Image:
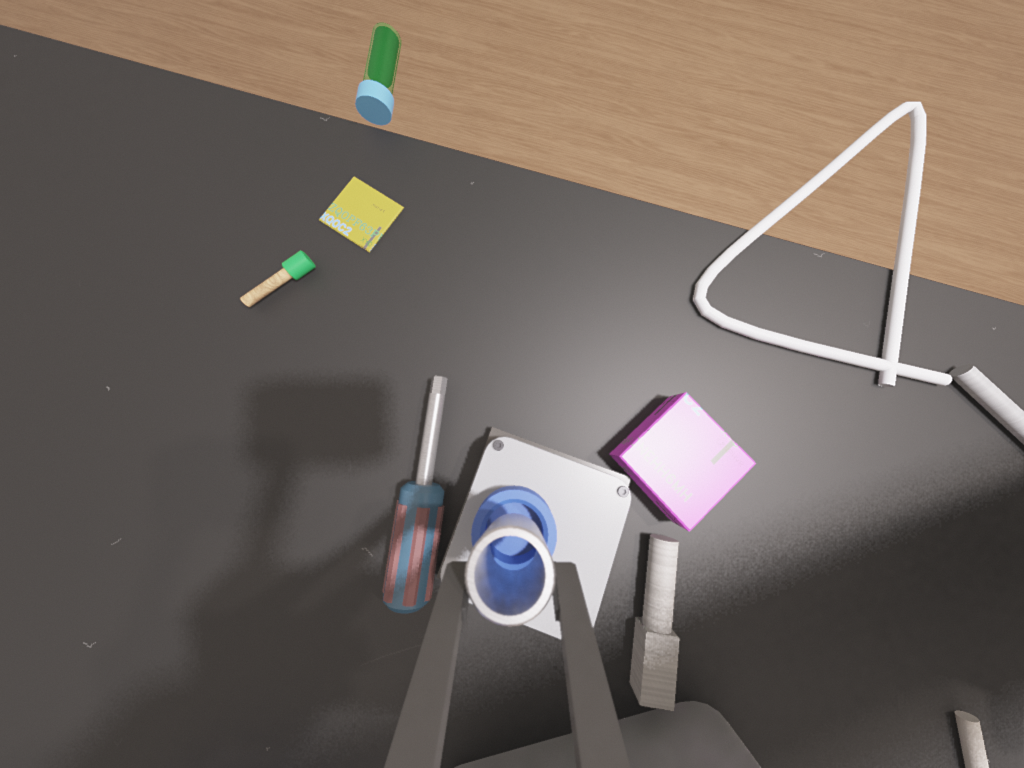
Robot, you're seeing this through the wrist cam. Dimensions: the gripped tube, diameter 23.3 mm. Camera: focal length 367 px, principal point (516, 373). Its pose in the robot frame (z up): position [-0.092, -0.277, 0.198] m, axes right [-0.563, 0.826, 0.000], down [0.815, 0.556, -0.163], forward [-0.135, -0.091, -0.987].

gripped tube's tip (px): (513, 544)
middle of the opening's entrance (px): (514, 534)
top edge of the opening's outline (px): (514, 503)
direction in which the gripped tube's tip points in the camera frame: [0.01, 0.30, 0.95]
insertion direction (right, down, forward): [0.00, 0.16, 0.99]
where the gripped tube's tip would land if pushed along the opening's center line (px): (513, 531)
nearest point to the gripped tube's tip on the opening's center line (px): (513, 547)

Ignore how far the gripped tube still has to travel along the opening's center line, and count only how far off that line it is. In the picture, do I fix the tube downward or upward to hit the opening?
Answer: Fix it downward in the picture.

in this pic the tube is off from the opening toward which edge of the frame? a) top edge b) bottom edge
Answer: a

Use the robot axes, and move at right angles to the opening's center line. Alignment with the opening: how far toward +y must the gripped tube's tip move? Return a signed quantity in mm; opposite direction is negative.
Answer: 0.9

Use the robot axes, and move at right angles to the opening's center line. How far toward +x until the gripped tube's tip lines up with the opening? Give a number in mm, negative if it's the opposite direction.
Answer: 1.1

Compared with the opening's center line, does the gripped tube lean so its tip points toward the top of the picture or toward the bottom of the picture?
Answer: down

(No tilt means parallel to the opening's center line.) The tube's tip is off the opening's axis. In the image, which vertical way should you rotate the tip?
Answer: Up

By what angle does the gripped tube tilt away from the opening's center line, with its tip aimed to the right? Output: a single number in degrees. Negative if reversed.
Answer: 0

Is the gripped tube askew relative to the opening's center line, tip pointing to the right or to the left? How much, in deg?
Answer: 0 degrees

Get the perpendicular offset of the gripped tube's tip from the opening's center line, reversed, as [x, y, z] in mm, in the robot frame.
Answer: [1.1, 0.9, 0.0]

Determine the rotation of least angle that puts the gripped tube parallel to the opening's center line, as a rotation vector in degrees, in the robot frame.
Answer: [-5, 6, 0]

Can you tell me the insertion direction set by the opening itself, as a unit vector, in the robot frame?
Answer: [0.00, 0.00, -1.00]
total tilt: 8 degrees
